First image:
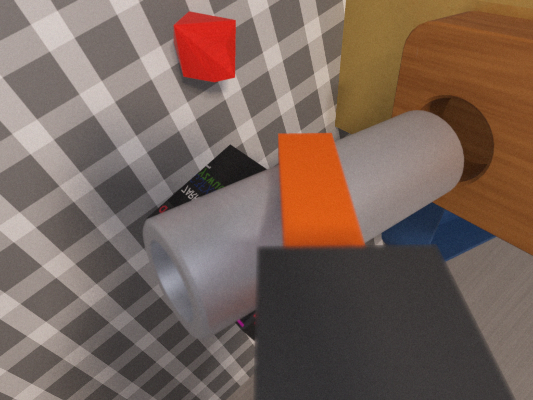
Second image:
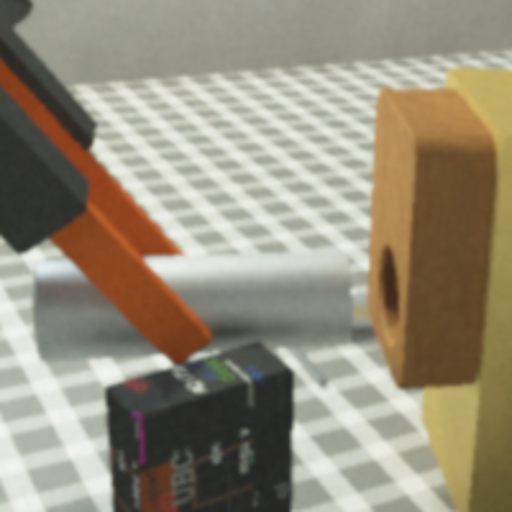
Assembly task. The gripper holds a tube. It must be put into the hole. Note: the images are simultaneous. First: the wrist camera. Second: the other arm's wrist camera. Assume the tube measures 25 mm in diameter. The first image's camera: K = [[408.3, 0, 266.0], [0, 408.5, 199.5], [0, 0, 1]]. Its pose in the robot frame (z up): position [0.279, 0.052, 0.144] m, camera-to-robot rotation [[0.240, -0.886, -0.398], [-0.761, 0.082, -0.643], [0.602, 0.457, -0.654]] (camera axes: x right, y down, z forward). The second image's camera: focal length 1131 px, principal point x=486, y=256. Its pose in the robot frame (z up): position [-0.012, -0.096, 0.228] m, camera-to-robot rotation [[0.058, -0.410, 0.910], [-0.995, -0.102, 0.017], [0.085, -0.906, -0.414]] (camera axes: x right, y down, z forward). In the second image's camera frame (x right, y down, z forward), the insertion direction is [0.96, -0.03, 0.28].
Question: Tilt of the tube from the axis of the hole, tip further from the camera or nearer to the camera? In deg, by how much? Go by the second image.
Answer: 0°
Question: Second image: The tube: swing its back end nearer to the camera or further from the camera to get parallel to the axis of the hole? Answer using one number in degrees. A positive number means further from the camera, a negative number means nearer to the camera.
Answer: 0
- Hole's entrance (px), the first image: x=446, y=142
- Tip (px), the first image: x=420, y=154
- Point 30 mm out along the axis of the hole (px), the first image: x=377, y=176
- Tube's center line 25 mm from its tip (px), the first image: x=358, y=186
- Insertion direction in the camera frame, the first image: [0.80, -0.36, 0.48]
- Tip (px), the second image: x=344, y=297
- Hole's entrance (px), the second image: x=388, y=295
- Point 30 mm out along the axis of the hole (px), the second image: x=275, y=300
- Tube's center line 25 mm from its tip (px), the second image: x=249, y=302
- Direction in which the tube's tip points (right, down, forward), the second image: [0.96, -0.04, 0.28]
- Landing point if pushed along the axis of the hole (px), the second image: x=388, y=295
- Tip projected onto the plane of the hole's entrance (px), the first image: x=445, y=142
